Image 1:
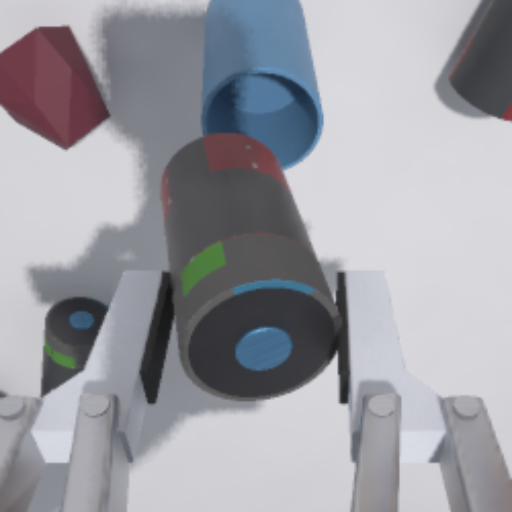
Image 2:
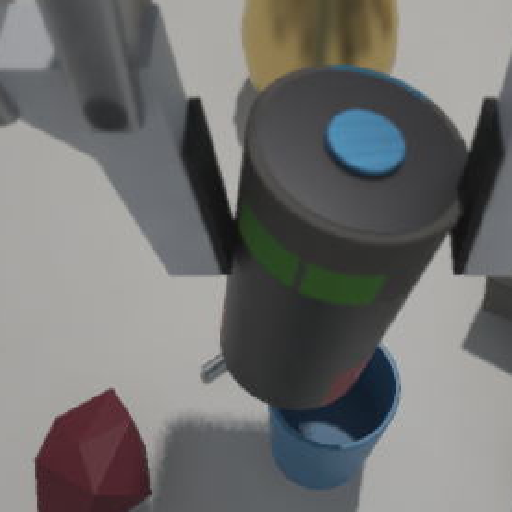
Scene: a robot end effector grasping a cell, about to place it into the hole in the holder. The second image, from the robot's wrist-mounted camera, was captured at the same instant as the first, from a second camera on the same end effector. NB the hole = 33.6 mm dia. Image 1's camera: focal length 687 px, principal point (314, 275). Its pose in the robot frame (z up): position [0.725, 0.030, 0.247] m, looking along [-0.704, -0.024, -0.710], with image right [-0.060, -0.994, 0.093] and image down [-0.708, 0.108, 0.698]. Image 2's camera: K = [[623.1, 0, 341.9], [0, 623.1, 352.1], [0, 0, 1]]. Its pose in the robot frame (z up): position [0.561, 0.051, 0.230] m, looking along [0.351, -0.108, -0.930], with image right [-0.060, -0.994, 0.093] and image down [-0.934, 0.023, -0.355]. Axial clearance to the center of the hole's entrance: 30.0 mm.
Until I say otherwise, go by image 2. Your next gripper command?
Swing the cell's back end 7 degrees left and 7 degrees towards the camera, pivoting on its tip. Move the cell 12 mm right and 2 mm away from the camera. Then guide it straight in.
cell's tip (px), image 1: (223, 188)
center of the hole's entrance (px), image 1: (262, 124)
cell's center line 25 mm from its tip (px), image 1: (237, 242)
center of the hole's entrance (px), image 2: (334, 383)
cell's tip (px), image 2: (293, 342)
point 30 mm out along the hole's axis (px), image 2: (345, 343)
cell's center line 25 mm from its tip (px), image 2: (315, 283)
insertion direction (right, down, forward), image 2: [-0.09, 0.36, 0.93]
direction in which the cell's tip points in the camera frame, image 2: [-0.23, 0.43, 0.87]
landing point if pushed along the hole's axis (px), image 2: (291, 383)
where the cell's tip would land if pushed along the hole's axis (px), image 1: (223, 127)
